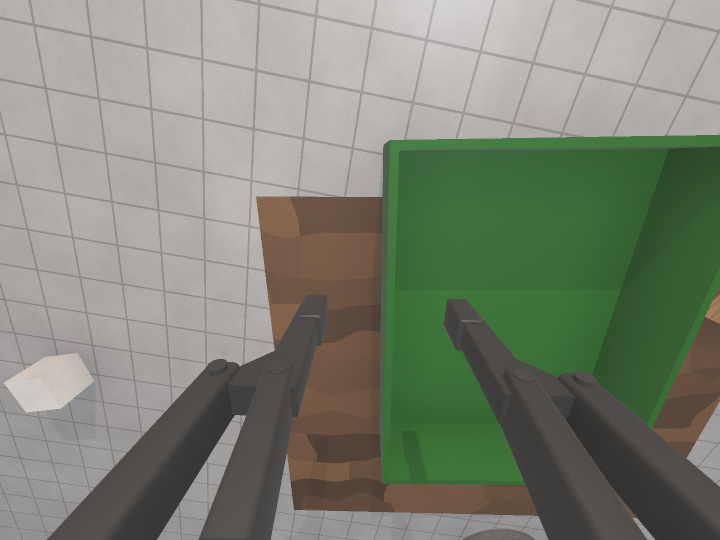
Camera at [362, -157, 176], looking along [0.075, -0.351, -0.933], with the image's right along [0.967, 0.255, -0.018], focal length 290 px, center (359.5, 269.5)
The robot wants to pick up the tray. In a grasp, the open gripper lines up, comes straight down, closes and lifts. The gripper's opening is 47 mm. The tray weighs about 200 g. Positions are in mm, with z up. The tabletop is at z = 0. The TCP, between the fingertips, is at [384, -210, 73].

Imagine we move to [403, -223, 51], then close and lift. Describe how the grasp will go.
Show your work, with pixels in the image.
Open fingertips: [363, 319] and [459, 321]
Their height above the table: 51 mm
Way in: clear.
Between the pads: nothing. They close 5 mm short of it.
Answer: The fingers miss it, and close on air.
